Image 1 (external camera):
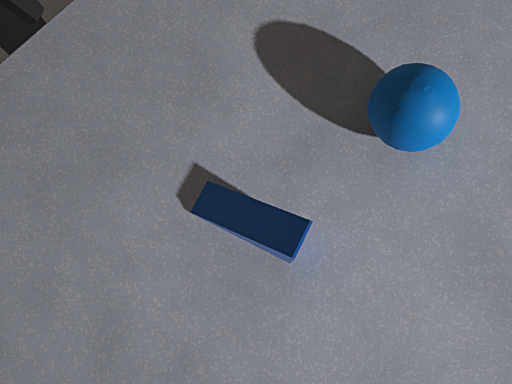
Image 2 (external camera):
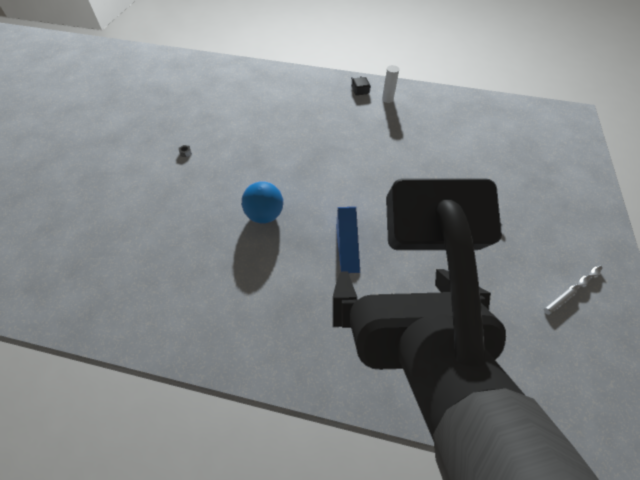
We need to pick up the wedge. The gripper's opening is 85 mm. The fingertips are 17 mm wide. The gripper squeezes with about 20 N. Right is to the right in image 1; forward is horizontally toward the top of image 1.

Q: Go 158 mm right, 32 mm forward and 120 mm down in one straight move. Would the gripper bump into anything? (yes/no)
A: no
